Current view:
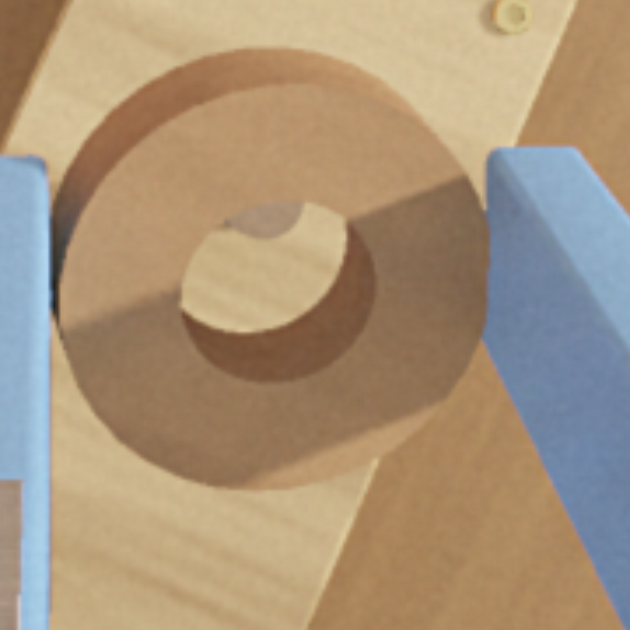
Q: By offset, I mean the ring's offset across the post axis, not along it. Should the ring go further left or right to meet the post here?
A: right
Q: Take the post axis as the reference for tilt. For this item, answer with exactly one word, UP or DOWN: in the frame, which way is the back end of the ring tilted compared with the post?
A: DOWN
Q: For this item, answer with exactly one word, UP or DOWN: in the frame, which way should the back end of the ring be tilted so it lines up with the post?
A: UP
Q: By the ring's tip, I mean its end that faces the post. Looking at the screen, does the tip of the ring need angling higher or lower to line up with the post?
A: Lower
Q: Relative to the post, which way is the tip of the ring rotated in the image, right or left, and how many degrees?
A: Left, 8 degrees
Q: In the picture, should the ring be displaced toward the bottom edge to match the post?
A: No
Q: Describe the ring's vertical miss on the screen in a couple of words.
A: Too far down
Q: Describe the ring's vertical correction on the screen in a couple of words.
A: Move it up
